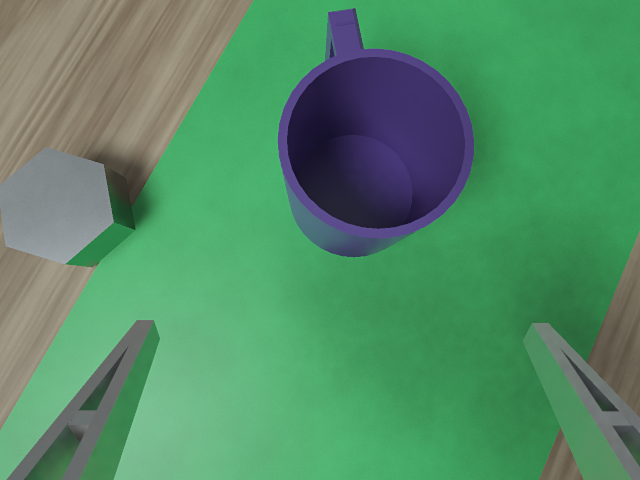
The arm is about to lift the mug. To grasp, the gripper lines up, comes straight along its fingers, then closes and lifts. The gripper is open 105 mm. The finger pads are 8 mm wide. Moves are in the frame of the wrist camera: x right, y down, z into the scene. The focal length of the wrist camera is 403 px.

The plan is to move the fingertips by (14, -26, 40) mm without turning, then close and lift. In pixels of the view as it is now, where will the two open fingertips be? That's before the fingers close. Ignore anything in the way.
(236, 236) and (509, 240)

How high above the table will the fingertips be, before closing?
74 mm

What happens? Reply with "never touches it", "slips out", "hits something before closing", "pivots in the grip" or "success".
slips out
